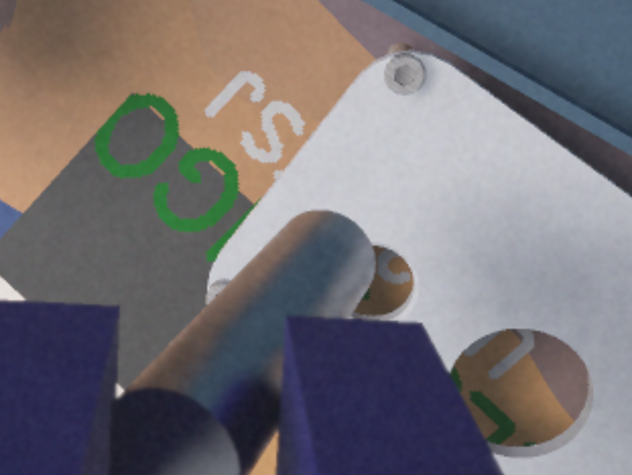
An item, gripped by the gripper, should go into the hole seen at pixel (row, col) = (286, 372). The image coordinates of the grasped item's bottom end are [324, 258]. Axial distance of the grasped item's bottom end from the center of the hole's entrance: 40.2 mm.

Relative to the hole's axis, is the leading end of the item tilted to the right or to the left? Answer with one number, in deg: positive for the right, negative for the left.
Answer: 12.9

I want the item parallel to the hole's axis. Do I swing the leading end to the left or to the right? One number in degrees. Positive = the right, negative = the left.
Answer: -12.9

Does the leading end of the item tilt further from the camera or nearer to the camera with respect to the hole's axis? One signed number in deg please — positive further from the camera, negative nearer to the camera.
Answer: -1.9

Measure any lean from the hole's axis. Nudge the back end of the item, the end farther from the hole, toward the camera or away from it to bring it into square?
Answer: Toward the camera

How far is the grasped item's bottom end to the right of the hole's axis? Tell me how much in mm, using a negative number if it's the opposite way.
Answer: -7.4

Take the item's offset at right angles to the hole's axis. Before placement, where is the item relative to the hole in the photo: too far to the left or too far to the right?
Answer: It's too far to the left.

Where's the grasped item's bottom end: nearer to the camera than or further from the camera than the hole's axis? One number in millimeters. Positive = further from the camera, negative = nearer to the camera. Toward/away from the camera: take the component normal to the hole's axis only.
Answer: -18.1

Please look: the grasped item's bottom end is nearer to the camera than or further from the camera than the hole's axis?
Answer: Nearer
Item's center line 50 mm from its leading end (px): [189, 429]
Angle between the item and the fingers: 21.0°
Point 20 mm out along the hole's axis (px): [373, 329]
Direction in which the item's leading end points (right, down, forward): [0.41, -0.25, 0.88]
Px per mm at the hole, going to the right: 5.8
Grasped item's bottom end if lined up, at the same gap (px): [374, 384]
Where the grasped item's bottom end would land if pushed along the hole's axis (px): [332, 185]
